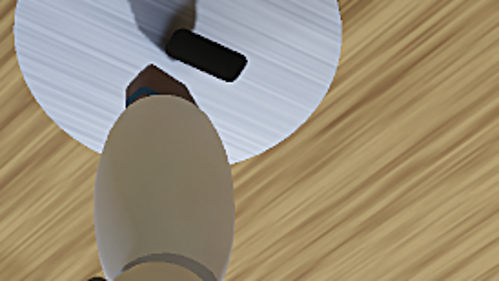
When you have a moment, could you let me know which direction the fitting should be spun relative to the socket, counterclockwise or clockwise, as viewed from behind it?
Counterclockwise
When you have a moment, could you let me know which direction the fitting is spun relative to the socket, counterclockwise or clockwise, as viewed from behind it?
Clockwise
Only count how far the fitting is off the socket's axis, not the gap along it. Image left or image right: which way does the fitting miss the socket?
Image left
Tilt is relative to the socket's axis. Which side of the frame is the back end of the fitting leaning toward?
Right
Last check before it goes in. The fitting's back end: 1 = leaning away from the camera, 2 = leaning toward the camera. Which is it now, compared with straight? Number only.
1
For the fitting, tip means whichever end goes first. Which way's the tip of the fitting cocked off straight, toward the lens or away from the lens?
Toward
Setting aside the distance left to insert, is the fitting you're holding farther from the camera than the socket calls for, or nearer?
Farther
